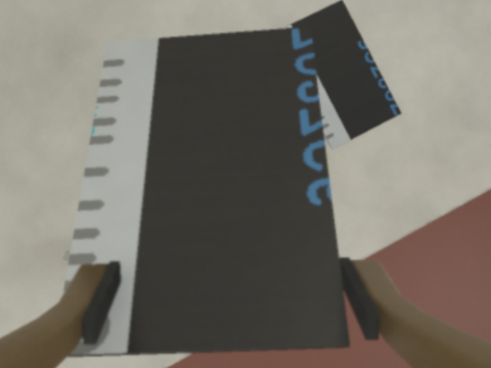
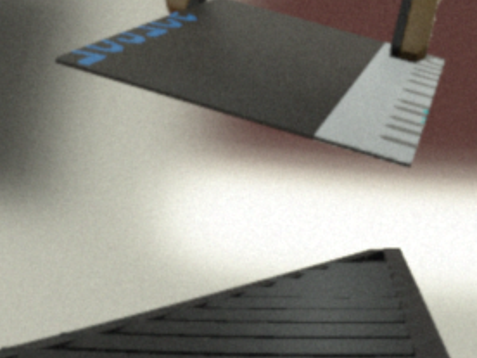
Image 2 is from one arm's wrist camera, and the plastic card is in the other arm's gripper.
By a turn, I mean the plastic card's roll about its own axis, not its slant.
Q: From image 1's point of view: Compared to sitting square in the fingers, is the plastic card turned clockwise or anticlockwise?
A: anticlockwise

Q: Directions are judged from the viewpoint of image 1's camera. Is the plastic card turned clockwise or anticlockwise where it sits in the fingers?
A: anticlockwise

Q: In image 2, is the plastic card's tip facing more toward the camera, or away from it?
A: toward
